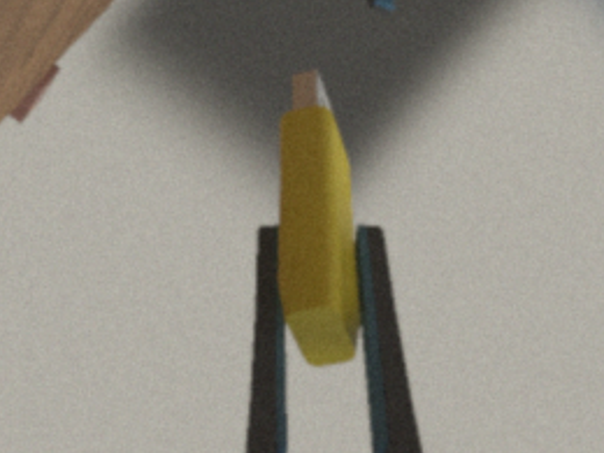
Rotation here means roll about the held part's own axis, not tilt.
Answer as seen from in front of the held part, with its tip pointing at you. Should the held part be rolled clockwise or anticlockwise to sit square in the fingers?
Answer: anticlockwise
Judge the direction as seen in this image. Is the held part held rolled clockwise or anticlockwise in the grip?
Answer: anticlockwise
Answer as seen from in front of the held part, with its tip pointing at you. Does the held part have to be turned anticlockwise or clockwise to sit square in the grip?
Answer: anticlockwise
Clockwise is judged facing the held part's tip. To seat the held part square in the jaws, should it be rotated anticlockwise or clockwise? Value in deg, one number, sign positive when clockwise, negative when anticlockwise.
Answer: -18
